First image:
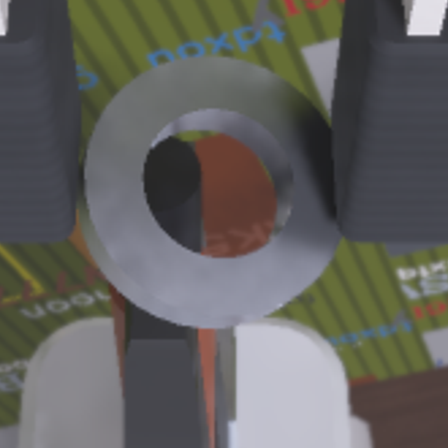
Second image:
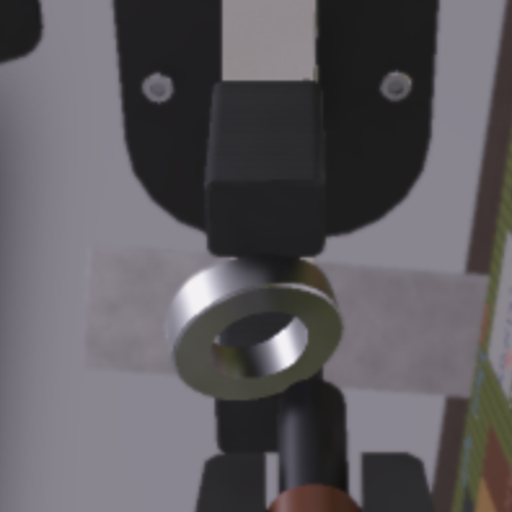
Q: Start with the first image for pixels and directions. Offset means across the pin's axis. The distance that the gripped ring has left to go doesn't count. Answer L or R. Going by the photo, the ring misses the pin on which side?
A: R
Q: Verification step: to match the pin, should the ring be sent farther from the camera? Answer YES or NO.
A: YES
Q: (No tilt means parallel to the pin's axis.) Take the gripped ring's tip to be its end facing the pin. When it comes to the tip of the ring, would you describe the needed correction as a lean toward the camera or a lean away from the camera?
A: Toward
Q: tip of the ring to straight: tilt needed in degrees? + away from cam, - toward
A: -15°
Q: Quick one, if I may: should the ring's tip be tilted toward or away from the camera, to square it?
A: Toward
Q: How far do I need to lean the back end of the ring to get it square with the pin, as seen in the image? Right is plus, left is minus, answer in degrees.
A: -12°
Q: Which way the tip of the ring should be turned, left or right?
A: It should be turned to the right.
